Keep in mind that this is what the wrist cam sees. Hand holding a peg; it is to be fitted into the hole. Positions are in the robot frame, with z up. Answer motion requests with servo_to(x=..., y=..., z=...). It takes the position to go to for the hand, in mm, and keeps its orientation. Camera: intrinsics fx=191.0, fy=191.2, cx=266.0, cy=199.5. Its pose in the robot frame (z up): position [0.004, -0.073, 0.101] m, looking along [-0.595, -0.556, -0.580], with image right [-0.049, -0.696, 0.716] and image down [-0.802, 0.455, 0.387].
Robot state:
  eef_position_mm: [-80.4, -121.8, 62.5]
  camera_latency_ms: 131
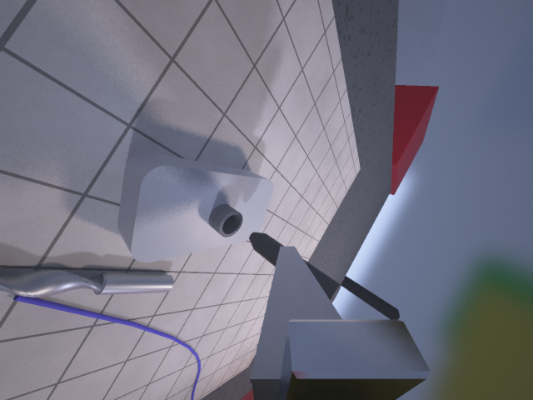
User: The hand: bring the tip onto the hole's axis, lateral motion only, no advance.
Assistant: servo_to(x=-67.9, y=-112.8, z=62.5)
